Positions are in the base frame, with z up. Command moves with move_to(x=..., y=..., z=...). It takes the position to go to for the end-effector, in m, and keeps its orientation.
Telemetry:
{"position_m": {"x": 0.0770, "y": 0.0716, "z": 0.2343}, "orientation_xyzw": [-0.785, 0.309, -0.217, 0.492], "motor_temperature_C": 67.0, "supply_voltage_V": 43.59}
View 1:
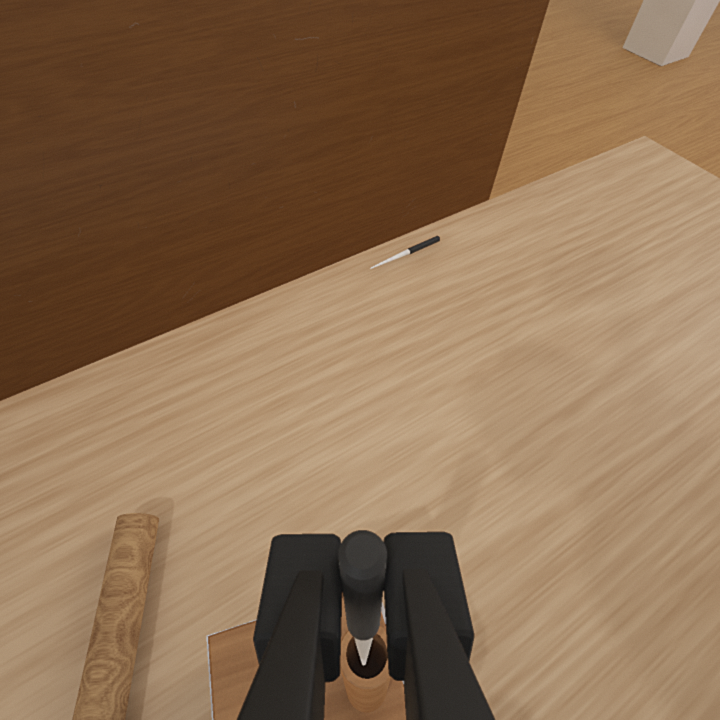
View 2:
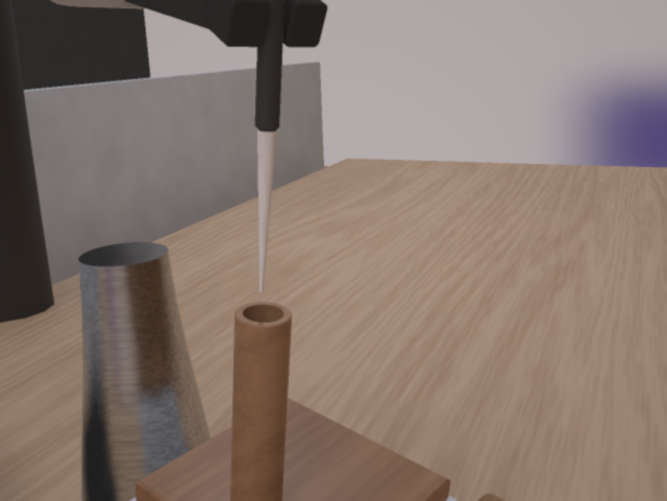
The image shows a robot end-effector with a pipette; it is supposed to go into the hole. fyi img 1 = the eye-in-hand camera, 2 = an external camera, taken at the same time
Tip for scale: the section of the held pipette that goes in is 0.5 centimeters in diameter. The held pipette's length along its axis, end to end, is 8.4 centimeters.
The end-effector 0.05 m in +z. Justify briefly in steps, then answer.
Now at {"x": 0.0770, "y": 0.0716, "z": 0.2343}
Move by {"x": 0.0000, "y": 0.0000, "z": 0.0500}
x: 0.0770 + 0.0000 = 0.0770
y: 0.0716 + 0.0000 = 0.0716
z: 0.2343 + 0.0500 = 0.2843
=> move_to(x=0.0770, y=0.0716, z=0.2843)

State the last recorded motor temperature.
67.0 C
